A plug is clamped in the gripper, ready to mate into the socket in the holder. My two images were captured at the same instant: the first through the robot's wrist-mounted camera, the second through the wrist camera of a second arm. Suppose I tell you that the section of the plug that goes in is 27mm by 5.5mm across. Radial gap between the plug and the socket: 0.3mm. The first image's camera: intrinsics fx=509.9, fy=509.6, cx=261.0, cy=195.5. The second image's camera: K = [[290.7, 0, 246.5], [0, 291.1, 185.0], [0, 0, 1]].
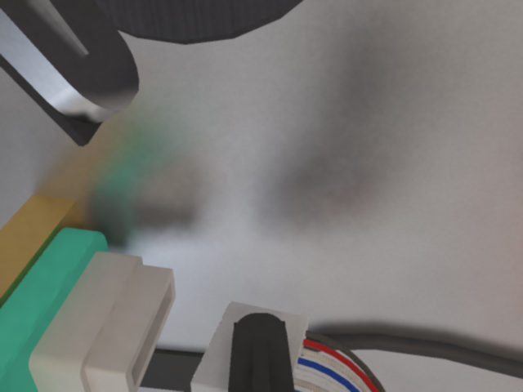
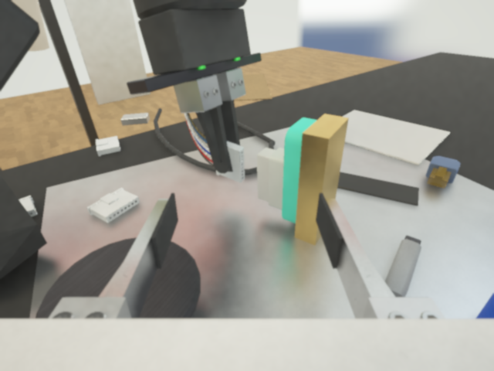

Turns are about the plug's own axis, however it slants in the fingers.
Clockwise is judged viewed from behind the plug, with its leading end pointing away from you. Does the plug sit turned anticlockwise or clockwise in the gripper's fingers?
clockwise
